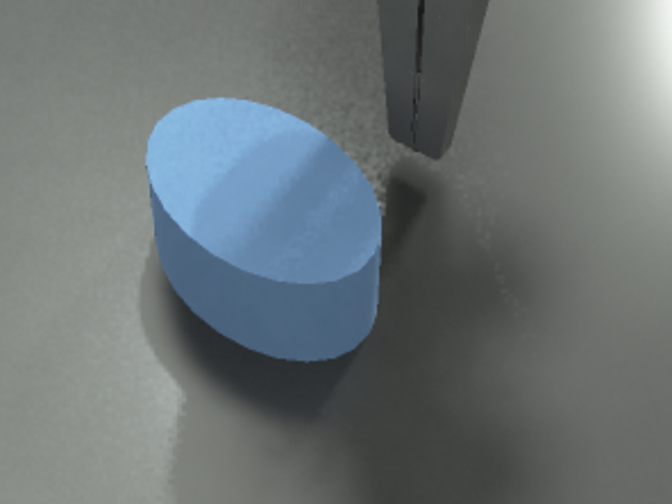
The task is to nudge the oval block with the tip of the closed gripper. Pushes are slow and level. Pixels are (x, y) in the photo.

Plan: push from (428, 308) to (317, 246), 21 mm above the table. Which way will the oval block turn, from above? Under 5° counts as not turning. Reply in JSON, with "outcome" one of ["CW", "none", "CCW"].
{"outcome": "none"}

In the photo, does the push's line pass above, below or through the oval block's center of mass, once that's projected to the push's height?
Through it

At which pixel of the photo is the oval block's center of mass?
(263, 227)

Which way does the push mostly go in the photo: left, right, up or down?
left
